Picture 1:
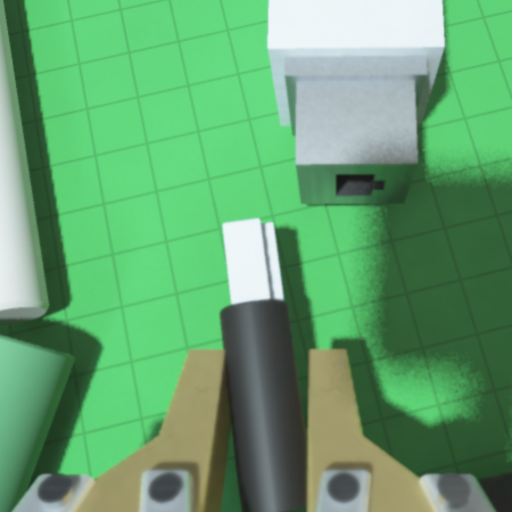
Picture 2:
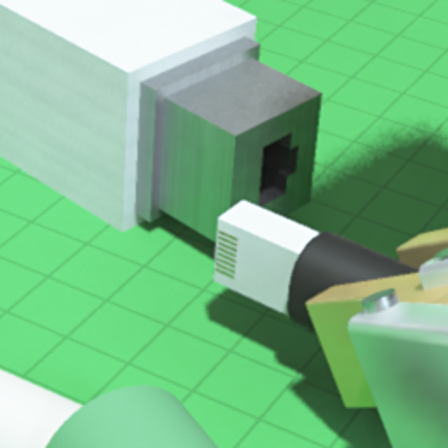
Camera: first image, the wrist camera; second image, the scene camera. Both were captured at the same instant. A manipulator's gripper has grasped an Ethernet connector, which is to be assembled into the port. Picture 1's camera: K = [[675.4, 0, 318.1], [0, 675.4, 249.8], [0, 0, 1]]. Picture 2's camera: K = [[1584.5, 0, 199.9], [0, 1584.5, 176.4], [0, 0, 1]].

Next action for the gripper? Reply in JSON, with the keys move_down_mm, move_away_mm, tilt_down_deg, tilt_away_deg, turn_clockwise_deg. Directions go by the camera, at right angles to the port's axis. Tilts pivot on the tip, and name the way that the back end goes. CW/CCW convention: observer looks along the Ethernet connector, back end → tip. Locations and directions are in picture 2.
{"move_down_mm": -13.5, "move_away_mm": 15.7, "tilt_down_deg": 6, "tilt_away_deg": -6, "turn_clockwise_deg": -1}
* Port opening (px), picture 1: [354, 185]
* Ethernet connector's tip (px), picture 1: [244, 229]
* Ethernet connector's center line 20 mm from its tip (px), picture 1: [257, 335]
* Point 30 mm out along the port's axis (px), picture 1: [356, 344]
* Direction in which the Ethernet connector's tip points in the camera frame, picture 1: [-0.14, -0.95, 0.26]
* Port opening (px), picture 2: [274, 170]
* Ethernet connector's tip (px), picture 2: [227, 240]
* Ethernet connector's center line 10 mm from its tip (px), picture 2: [280, 264]
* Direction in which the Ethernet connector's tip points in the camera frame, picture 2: [-0.81, -0.35, 0.47]
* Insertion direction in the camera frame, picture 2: [-0.72, -0.41, 0.57]
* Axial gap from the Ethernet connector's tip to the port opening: 8.6 mm
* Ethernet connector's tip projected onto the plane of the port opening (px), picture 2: [187, 216]
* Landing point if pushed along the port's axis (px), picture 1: [245, 186]
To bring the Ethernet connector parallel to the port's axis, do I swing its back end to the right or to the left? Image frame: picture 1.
Left
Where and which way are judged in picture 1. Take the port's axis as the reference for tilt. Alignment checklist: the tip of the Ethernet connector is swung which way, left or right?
left
